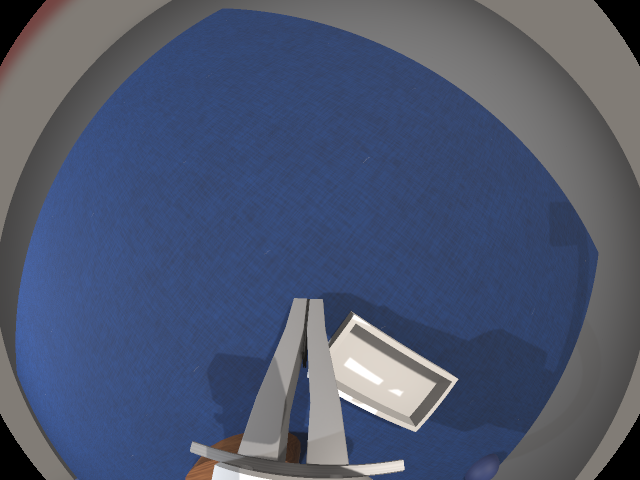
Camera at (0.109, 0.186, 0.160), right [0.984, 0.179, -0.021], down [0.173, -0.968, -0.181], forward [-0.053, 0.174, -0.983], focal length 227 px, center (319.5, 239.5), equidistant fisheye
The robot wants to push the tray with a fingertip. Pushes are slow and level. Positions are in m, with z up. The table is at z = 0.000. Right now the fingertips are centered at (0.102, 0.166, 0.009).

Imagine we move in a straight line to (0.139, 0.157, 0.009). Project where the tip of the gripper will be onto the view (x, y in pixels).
(360, 329)

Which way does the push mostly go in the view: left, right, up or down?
right

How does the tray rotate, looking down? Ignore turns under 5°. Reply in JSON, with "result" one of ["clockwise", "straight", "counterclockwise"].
{"result": "clockwise"}
